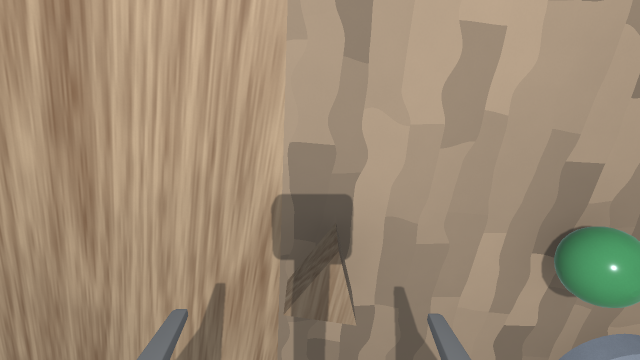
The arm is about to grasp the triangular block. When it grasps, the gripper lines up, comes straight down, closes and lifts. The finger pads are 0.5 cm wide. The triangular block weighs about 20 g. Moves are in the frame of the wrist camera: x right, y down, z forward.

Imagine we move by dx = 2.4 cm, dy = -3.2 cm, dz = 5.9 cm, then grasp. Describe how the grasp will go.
The fingers miss it, and close on air.

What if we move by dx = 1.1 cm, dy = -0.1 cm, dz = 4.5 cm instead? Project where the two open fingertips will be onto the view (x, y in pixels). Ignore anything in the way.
[240, 279] and [421, 282]
